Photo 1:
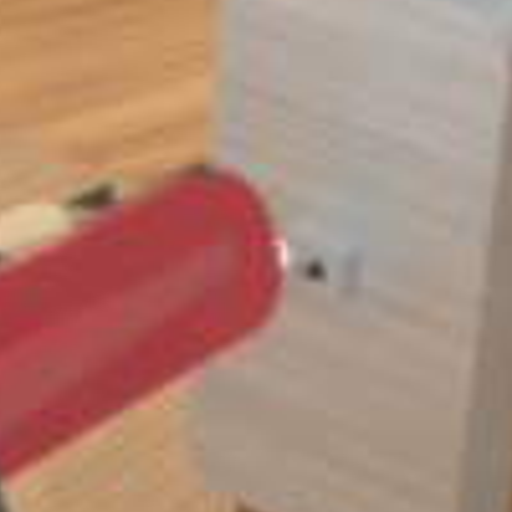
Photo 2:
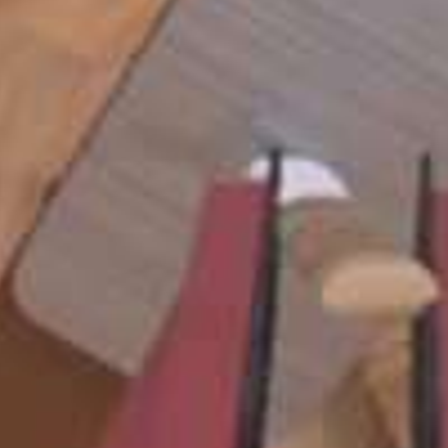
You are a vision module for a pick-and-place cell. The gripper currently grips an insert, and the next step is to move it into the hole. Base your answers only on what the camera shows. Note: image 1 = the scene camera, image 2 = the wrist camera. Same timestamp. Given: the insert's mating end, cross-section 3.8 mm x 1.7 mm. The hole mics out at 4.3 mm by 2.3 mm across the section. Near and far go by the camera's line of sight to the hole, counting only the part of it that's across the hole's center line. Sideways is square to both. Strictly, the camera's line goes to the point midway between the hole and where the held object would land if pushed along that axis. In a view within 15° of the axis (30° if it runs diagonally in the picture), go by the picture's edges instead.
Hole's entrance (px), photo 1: (310, 268)
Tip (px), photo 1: (296, 263)
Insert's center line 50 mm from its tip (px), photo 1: (62, 234)
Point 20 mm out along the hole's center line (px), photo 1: (192, 330)
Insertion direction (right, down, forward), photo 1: [0.63, -0.32, 0.71]
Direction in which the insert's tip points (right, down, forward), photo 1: [0.46, 0.04, 0.89]
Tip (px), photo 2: (266, 162)
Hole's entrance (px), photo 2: (276, 167)
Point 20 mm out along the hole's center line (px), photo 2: (243, 268)
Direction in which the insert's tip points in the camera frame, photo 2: [-0.10, -0.20, 0.97]
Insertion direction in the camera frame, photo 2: [0.19, -0.50, 0.84]
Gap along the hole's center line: 0.8 mm
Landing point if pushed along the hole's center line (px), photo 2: (267, 158)
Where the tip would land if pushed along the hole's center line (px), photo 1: (301, 261)

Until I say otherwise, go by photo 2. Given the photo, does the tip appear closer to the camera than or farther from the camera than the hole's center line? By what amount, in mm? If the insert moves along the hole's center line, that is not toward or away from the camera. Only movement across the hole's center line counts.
Closer, 0.7 mm

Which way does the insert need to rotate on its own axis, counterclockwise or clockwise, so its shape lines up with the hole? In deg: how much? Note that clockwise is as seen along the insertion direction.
Hard to tell from this view: somewhere between 43° clockwise and 10° clockwise. A closer look or another angle would help.

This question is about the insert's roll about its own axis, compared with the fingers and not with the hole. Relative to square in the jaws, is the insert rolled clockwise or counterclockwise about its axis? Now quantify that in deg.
Hard to tell from this view: somewhere between 3° clockwise and 30° counterclockwise. I'd look again from closer, or from another side.

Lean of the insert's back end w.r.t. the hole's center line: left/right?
Right

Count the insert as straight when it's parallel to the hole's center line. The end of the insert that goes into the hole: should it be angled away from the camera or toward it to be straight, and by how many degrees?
Toward the camera, 23°

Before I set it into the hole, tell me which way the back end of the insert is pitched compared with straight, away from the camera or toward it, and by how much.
Toward the camera by 23°

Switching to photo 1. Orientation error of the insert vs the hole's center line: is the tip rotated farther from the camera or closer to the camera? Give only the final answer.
Farther

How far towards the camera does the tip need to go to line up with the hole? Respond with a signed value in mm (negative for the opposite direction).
+0.7
